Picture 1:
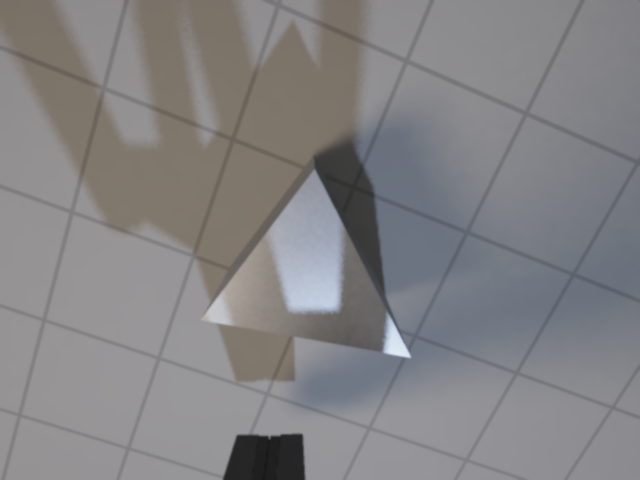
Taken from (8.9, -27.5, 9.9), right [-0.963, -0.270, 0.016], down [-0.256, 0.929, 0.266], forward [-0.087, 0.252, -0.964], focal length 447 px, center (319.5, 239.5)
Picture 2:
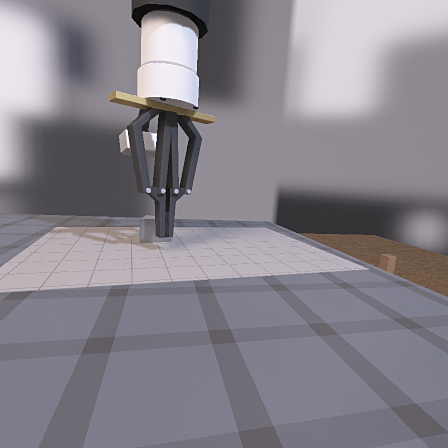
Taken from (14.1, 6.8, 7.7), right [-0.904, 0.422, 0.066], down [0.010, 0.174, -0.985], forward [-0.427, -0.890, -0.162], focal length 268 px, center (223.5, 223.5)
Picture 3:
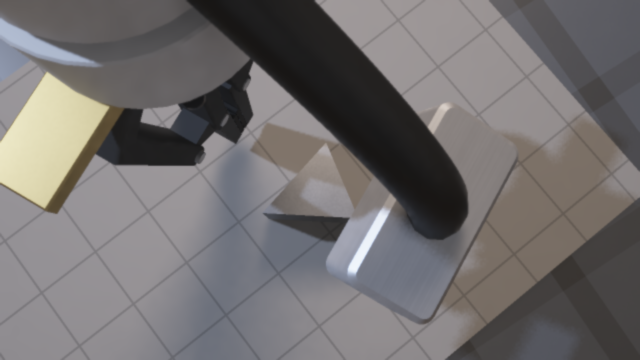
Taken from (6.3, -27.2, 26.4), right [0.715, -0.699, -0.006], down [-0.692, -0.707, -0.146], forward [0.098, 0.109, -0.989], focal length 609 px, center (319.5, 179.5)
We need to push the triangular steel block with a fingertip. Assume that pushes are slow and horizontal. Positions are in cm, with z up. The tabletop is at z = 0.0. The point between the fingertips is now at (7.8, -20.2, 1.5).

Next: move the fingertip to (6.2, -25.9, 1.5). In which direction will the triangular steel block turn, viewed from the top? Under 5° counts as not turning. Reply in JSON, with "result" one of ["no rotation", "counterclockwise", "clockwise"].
{"result": "counterclockwise"}

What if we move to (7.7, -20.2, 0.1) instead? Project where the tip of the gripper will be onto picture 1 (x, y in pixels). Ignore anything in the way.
(280, 414)

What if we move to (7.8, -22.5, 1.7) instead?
(296, 373)
